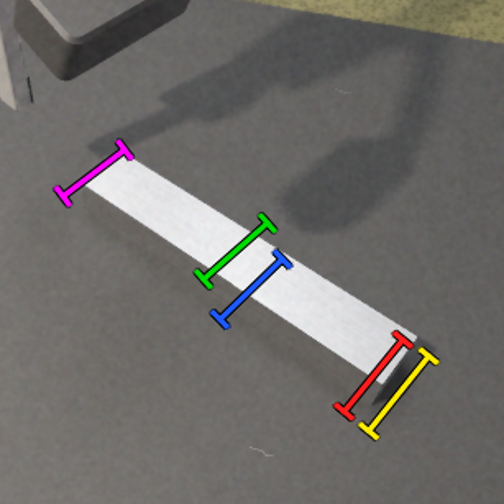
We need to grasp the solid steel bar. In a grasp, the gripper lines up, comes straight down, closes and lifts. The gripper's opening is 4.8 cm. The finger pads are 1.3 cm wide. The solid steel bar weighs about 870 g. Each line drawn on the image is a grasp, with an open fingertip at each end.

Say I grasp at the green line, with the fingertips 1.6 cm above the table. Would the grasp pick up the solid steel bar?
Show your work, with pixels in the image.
Open fingertips: [203, 279] and [267, 223]
Way in: clear.
The fingers overlap it by 0.5 cm from their tips.
Width at the pads: 3.0 cm
Once gripped, the pads press on it head-on.
Weight: about 870 g
Center of mass: [232, 265], 0.2 cm horizontally from the middle of where it's gripped
The pads can hold that.
Answer: Yes
